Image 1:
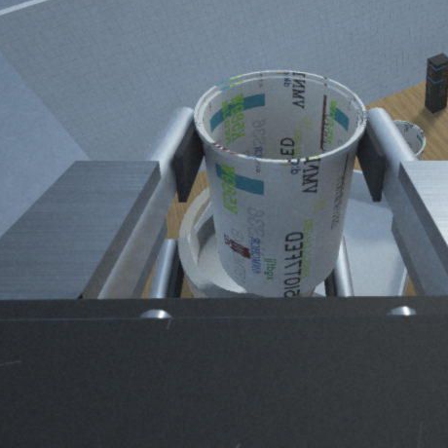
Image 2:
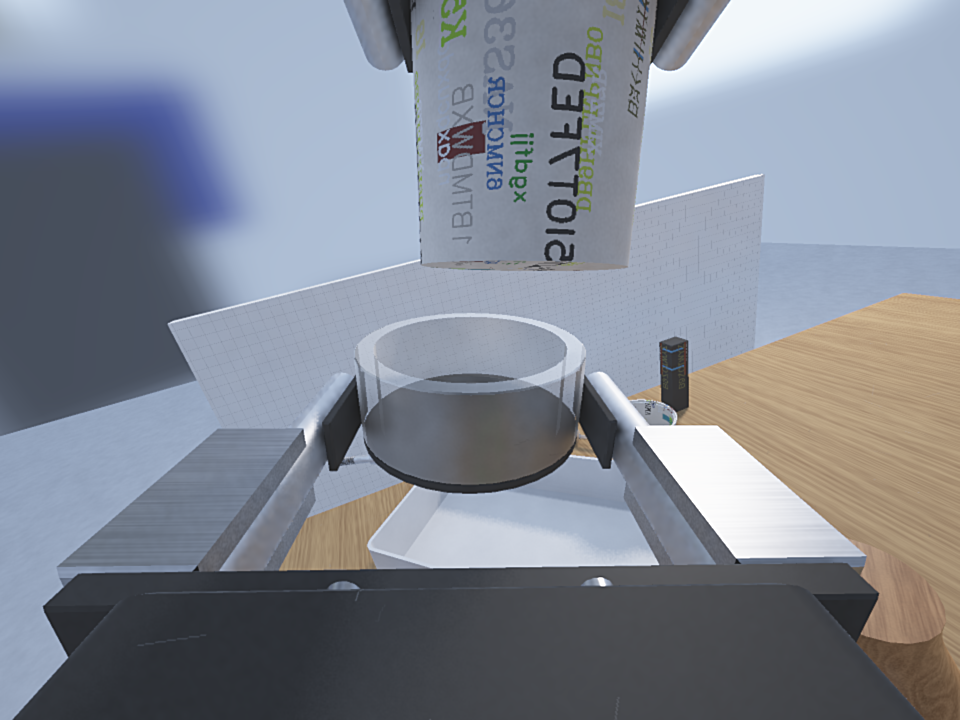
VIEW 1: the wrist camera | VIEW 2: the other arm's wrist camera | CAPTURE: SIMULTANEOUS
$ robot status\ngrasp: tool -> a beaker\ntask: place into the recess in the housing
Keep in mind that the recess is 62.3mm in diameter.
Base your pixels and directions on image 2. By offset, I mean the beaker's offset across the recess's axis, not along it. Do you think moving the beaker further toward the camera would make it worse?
Yes
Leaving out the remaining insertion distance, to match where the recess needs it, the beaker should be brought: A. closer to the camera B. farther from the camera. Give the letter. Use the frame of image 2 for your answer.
B
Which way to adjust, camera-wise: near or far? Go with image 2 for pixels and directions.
Far.
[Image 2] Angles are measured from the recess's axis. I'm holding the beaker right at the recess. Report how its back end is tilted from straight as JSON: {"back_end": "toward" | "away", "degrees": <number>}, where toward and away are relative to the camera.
{"back_end": "away", "degrees": 11}
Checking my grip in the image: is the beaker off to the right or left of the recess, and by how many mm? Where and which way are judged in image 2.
Right, 14 mm
